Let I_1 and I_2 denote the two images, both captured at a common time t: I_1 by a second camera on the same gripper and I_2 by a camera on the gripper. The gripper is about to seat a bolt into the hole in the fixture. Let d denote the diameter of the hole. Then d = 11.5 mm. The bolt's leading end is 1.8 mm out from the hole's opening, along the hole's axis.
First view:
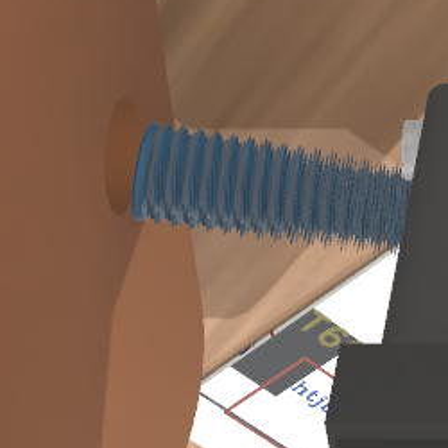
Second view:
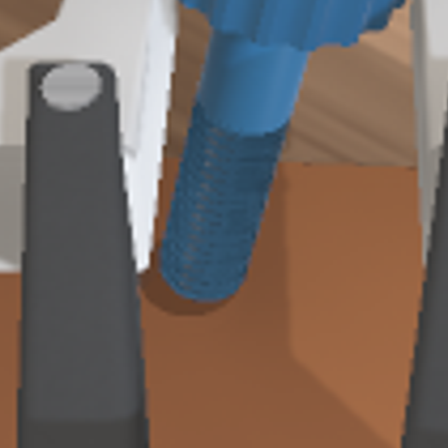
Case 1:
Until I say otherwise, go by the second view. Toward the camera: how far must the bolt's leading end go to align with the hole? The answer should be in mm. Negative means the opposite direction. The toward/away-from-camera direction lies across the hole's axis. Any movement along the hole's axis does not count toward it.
-0.6
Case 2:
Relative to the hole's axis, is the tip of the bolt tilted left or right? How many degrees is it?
left, 9°
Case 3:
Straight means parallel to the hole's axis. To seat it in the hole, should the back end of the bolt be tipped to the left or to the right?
left
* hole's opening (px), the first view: x=123, y=155
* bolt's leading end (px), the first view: x=143, y=170
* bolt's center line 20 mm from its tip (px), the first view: x=352, y=203
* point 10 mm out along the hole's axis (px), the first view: x=228, y=160
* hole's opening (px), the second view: x=190, y=272
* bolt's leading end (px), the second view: x=202, y=266
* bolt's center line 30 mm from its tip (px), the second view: x=251, y=76
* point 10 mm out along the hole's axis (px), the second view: x=190, y=213
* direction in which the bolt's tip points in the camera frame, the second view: [-0.21, 0.77, 0.60]
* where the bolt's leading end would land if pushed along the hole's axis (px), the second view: x=202, y=276
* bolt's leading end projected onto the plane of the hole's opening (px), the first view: x=123, y=169
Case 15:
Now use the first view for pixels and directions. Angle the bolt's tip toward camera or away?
away
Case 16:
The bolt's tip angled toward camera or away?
toward
